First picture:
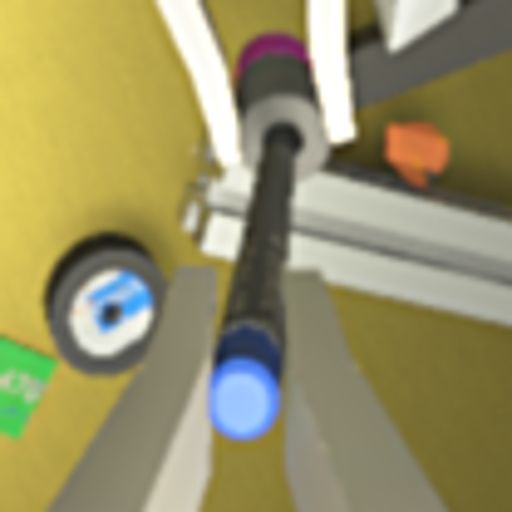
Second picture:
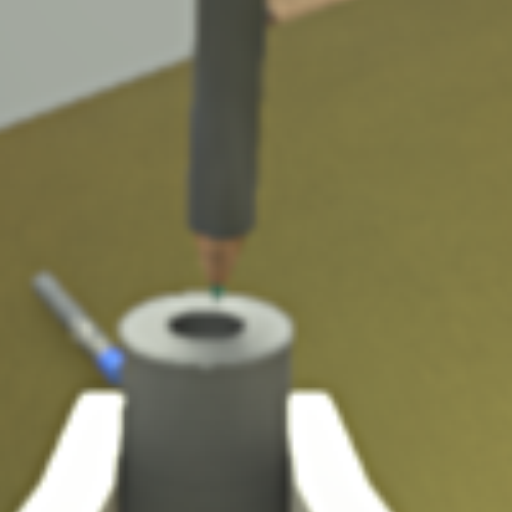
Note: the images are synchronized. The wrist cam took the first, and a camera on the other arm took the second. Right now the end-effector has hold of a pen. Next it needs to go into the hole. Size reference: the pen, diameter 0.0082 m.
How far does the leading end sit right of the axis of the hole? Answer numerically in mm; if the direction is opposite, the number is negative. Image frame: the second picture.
1.3

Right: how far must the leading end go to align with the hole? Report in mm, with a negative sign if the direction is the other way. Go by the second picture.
-1.3

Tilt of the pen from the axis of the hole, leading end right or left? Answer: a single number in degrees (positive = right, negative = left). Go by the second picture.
-2

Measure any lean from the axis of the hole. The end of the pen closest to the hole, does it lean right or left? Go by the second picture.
It leans left.

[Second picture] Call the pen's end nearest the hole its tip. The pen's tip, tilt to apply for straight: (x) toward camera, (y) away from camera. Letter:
x
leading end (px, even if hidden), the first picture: [278, 152]
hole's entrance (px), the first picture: [283, 141]
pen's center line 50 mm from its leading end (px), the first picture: [268, 220]
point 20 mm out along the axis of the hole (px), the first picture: [287, 185]
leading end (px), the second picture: [216, 299]
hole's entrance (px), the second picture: [205, 324]
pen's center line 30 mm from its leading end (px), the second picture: [228, 67]
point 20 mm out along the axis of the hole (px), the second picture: [206, 158]
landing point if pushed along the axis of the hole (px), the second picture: [216, 321]
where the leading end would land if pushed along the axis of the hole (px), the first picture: [278, 147]
